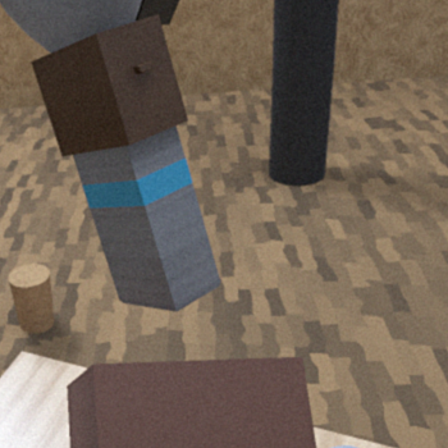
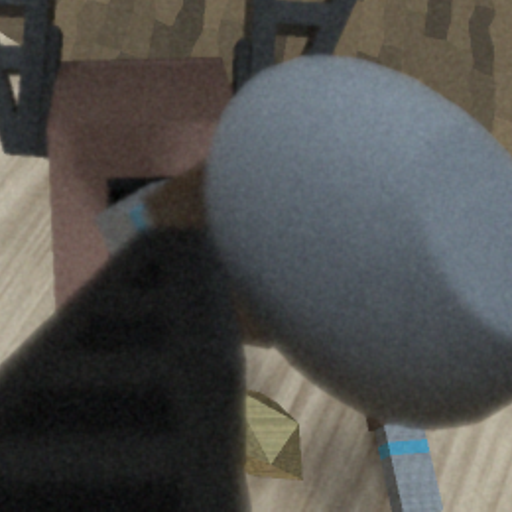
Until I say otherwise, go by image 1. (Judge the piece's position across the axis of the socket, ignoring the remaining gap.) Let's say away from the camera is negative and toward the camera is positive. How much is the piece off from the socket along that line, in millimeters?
+2.3 mm

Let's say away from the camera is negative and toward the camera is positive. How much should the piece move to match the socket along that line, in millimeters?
-2.3 mm

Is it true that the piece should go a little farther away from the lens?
Yes

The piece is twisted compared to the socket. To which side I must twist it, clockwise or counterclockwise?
Clockwise

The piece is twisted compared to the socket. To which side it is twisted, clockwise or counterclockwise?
Counterclockwise

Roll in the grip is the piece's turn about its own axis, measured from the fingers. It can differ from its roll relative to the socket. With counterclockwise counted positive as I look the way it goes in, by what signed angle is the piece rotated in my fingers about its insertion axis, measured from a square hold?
27.4°

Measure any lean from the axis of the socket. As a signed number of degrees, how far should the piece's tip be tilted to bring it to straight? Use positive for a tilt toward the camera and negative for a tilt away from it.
+31.9°

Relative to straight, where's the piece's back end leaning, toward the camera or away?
It's leaning toward the camera.

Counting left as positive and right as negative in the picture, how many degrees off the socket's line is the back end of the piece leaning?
10.6°

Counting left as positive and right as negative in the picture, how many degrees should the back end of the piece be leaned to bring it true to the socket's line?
-10.6°

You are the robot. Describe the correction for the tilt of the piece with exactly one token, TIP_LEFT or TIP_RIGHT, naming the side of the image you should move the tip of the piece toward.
TIP_LEFT

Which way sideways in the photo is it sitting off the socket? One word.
right

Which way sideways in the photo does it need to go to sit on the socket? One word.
left
